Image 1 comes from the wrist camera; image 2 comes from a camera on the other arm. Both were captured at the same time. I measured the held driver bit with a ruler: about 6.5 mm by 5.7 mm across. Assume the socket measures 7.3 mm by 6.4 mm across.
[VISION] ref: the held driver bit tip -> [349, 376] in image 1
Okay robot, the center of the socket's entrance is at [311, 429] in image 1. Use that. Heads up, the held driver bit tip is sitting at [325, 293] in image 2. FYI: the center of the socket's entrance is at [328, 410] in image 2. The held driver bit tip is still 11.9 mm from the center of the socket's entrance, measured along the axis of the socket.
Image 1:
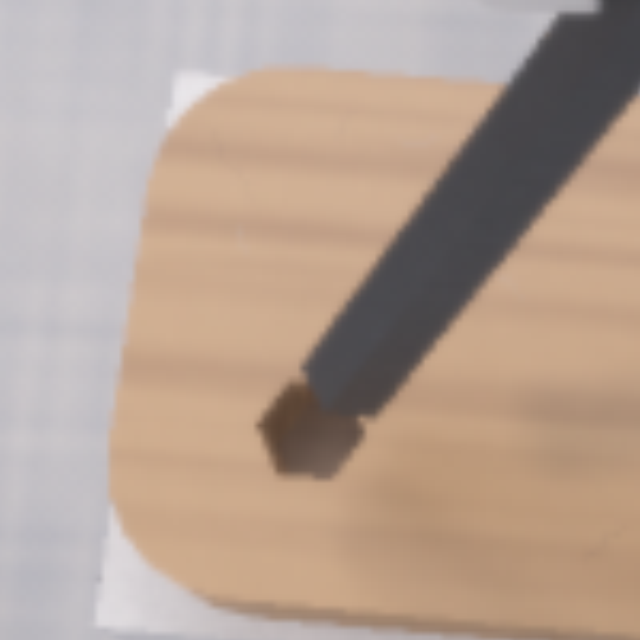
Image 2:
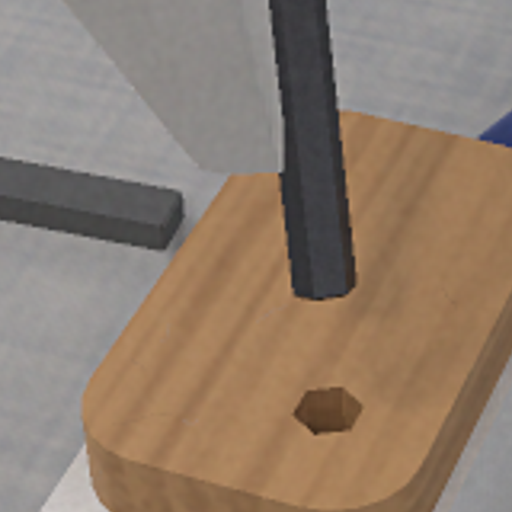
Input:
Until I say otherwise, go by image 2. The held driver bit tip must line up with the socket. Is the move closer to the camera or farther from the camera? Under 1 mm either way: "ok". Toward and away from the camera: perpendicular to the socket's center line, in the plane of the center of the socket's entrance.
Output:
Closer
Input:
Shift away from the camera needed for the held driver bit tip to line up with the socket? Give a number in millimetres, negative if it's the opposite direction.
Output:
-4.4
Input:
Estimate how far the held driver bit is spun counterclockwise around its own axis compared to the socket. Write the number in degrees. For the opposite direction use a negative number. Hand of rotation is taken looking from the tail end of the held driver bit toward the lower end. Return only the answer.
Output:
6
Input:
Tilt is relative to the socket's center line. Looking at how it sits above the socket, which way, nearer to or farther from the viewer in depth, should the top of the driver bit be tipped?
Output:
Toward the viewer
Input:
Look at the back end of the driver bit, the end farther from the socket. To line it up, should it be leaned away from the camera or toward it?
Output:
Toward it
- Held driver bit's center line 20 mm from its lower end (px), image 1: [452, 242]
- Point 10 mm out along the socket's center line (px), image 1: [285, 400]
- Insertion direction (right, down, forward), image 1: [0.01, 0.27, 0.96]
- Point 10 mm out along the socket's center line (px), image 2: [325, 338]
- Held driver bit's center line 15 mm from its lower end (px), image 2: [308, 145]
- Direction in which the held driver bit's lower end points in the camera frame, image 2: [0.09, 0.97, 0.23]
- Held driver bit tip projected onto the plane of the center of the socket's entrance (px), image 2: [329, 379]
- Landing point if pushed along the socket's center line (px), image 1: [376, 411]
